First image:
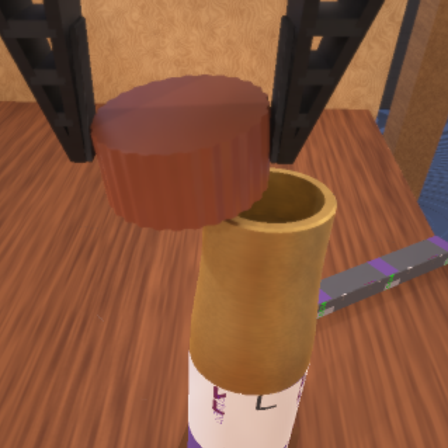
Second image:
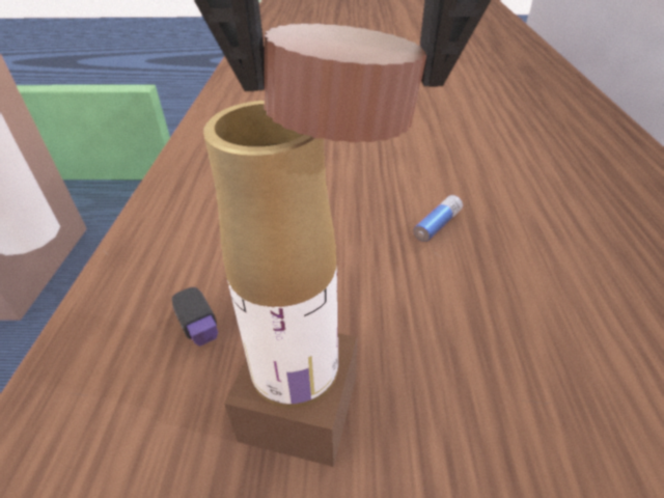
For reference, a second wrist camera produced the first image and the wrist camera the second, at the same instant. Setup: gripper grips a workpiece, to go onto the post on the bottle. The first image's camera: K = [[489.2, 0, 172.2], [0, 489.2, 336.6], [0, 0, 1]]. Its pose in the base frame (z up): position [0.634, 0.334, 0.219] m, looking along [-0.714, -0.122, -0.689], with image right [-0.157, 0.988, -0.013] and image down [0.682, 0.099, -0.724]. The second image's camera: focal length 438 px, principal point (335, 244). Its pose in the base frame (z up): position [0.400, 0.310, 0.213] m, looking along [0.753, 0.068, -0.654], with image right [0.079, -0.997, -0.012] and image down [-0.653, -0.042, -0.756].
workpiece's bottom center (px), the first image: (186, 182)
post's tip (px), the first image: (269, 195)
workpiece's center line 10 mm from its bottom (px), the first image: (182, 145)
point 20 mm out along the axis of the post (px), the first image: (280, 114)
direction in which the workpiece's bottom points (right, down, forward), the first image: [0.13, 0.67, 0.73]
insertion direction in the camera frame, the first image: [0.01, 0.72, 0.69]
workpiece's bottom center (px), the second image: (338, 111)
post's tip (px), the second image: (263, 123)
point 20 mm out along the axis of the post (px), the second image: (254, 49)
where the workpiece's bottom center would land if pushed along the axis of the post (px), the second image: (338, 121)
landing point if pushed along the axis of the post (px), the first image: (186, 193)
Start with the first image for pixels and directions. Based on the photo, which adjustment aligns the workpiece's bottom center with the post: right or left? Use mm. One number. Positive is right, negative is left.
+21.3
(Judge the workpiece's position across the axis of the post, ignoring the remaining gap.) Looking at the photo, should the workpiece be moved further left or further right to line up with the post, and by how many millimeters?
Further right, 21.3 mm
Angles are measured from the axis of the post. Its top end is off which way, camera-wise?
Toward the camera.
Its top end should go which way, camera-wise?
Away from the camera.
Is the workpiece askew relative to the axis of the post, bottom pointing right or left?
right
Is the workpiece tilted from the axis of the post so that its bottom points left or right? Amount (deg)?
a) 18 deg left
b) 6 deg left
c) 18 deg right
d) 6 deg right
d
